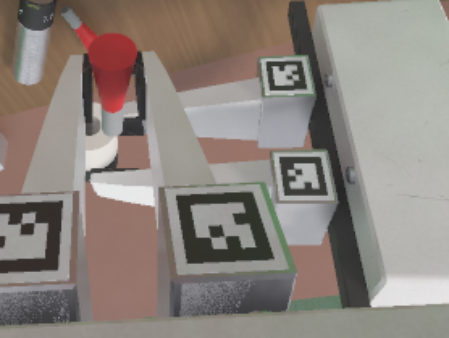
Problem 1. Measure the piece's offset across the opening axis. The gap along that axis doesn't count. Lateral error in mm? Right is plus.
7 mm
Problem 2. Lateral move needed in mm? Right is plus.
-7 mm
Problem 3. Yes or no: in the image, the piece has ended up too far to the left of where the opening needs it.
No
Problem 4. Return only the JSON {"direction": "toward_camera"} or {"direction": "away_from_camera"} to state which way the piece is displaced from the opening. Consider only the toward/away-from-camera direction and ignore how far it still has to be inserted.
{"direction": "toward_camera"}
